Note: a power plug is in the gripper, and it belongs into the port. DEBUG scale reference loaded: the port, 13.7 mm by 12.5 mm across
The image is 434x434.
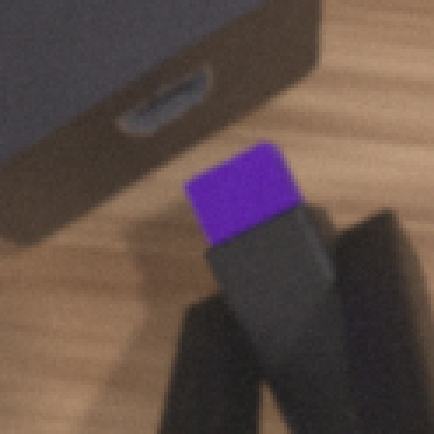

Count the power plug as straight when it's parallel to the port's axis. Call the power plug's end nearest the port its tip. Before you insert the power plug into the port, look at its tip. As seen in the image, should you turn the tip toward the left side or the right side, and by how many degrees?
The left side, 6 degrees
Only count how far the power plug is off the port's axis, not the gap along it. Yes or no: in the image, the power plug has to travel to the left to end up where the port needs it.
Yes
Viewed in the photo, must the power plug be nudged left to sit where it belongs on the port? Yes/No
Yes
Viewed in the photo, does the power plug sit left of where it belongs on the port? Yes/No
No
